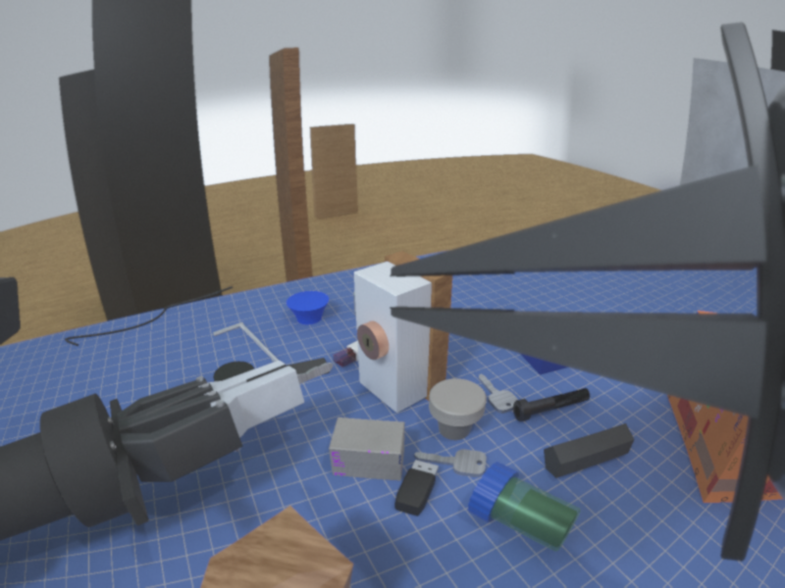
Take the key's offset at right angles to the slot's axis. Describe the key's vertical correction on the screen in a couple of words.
Move it up

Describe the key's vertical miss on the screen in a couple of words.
Too far down

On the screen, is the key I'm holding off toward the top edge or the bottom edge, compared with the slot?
bottom
